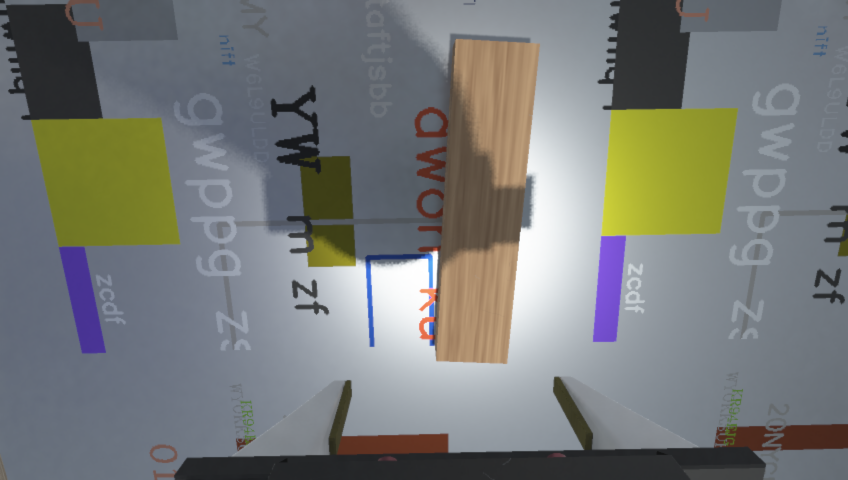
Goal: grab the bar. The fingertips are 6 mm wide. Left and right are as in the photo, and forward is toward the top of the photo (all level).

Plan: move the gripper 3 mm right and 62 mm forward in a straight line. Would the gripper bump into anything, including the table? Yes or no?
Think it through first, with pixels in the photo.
Path of the gripper's tip: [452, 385] to [467, 191]
Height above the table: 129 mm to 129 mm
Nothing is in the way.
Answer: No
